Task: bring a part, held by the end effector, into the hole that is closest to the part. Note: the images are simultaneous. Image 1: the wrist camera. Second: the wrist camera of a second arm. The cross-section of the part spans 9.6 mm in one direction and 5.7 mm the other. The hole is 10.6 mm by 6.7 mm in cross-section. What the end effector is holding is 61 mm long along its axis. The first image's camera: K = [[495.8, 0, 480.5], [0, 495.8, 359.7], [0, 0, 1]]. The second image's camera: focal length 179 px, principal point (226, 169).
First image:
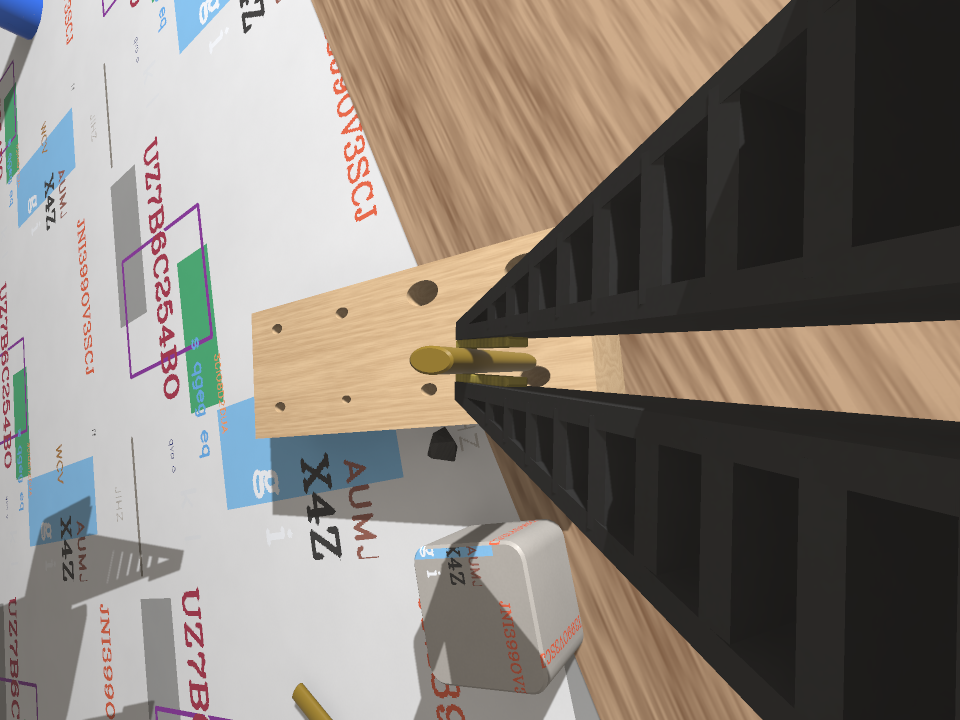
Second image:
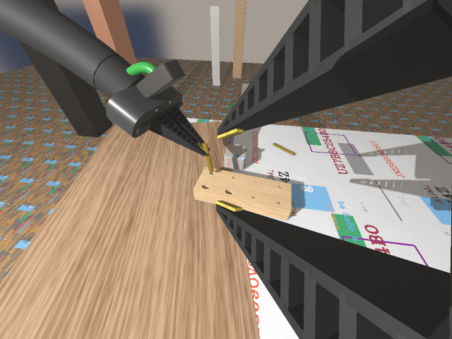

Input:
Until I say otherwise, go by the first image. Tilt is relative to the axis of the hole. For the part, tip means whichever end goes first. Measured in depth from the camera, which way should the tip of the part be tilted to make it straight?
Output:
Toward the camera
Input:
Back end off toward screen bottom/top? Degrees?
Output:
Toward screen bottom, 2°
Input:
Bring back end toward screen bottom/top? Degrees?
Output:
Toward screen top, 2°
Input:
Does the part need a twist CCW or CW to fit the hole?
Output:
It needs an 8° twist CCW.
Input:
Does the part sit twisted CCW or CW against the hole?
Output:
It sits twisted 8° CW.
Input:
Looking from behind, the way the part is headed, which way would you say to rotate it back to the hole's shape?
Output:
Counterclockwise.
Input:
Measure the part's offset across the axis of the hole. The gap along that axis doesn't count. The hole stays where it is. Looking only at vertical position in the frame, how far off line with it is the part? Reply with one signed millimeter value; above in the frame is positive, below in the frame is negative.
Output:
+4.5 mm
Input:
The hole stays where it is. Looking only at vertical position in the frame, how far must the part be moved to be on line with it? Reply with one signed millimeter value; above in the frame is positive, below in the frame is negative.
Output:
-4.5 mm
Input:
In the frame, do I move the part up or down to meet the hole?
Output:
down
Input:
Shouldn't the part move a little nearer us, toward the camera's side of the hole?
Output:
Yes
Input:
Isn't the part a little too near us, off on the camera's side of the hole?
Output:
No
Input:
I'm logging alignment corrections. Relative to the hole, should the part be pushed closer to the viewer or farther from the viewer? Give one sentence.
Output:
It should be pushed closer to the viewer.
